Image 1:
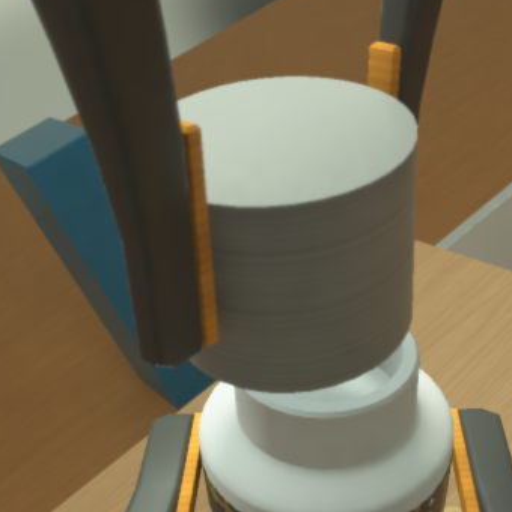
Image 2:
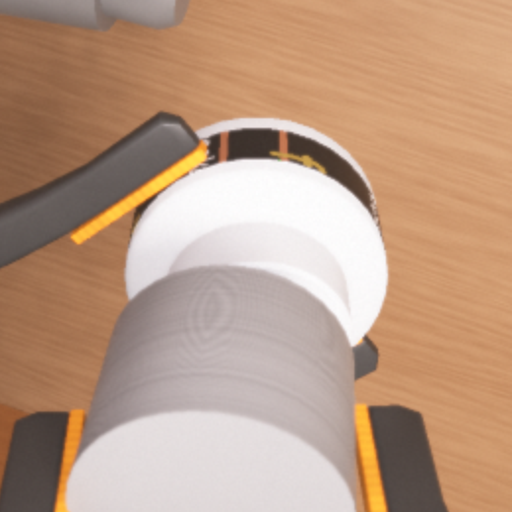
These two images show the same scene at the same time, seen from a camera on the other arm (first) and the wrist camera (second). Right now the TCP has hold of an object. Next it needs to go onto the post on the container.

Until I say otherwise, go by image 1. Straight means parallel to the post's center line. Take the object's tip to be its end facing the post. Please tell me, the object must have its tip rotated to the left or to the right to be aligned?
To the left.

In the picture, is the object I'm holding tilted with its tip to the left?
No

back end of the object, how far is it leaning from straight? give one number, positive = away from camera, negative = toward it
-3°

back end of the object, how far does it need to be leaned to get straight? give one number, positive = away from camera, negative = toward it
+3°

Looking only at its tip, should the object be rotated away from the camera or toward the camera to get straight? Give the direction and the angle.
Toward the camera, 3°

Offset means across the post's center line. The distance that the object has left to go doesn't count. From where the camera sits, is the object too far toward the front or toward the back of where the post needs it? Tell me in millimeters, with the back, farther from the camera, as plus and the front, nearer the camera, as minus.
-1.0 mm

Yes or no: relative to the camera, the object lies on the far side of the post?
No

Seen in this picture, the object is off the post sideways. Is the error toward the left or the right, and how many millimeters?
Toward the left, 4.8 mm
